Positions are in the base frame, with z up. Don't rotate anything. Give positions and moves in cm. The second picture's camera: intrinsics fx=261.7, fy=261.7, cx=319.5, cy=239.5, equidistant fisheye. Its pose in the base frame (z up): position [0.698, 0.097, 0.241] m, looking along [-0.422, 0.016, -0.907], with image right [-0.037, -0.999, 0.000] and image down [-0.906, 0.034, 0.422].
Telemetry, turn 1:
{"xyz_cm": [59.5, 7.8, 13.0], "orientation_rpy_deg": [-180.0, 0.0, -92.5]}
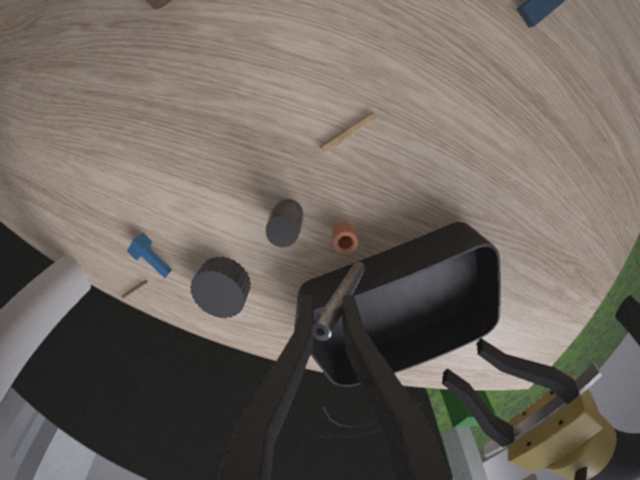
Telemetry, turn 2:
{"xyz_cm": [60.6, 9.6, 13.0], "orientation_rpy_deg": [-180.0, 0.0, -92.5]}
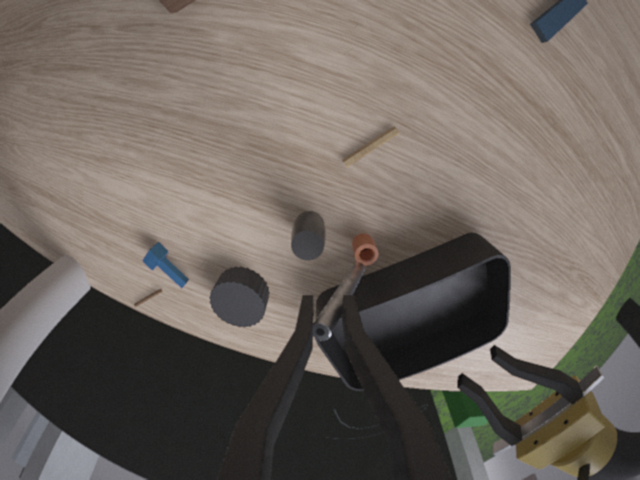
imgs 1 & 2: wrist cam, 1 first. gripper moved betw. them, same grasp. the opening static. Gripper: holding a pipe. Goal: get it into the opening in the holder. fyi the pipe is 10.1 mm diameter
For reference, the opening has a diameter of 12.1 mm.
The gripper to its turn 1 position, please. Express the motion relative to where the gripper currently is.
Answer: [-1.1, -1.8, 0.0]
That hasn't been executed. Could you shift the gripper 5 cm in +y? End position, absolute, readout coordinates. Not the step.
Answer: [60.6, 14.6, 13.0]
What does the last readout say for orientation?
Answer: [-180.0, 0.0, -92.5]
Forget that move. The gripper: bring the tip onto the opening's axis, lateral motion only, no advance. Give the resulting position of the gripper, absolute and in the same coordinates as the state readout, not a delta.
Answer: [61.2, 8.8, 13.0]
